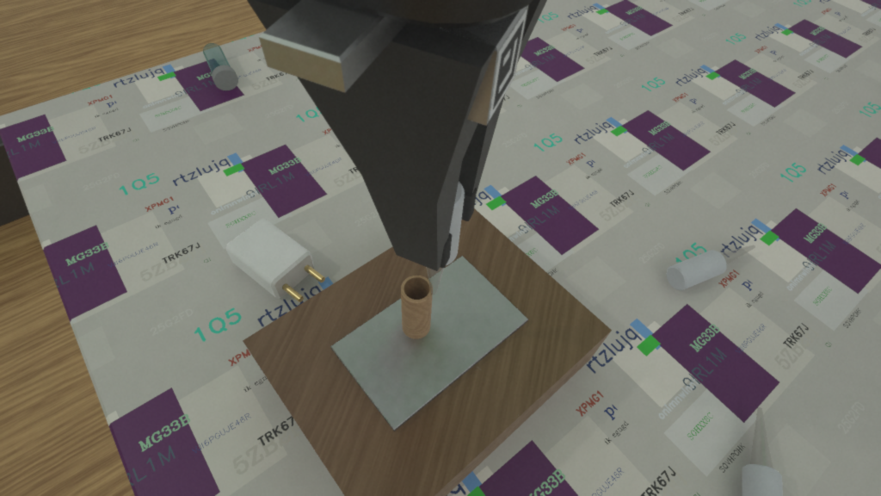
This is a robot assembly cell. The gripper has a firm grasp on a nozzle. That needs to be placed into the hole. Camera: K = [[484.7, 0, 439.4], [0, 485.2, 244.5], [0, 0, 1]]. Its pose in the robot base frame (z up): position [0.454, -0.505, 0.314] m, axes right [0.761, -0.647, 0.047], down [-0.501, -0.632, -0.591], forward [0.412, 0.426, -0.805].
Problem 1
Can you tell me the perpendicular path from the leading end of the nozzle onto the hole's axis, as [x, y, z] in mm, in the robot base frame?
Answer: [-4.7, 7.2, 0.0]
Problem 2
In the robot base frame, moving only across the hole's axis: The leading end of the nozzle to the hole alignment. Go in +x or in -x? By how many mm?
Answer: 4.7 mm -x
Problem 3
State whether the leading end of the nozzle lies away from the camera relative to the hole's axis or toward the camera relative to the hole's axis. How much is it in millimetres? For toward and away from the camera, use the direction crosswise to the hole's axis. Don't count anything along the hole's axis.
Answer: 2.2 mm toward
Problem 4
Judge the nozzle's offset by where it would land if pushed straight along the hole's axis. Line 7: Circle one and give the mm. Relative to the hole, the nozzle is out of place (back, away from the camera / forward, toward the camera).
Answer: Forward, toward the camera, 2.2 mm
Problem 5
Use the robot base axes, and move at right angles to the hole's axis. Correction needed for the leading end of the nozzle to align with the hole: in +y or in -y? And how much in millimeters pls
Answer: 7.2 mm +y
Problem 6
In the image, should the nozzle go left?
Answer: Yes
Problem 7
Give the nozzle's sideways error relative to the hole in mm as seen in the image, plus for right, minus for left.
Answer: +8.3 mm
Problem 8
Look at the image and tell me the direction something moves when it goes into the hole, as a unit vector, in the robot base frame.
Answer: [0.00, 0.00, -1.00]
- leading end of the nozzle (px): (433, 292)
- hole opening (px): (416, 288)
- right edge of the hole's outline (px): (429, 288)
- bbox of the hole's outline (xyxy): [403, 277, 429, 299]
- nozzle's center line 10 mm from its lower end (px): (434, 282)
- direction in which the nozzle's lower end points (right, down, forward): [-0.04, 0.57, 0.82]
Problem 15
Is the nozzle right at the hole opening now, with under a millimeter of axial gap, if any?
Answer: yes
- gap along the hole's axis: 0.2 mm
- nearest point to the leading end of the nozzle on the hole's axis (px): (416, 288)
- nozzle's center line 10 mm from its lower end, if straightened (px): (434, 281)
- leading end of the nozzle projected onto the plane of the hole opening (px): (433, 293)
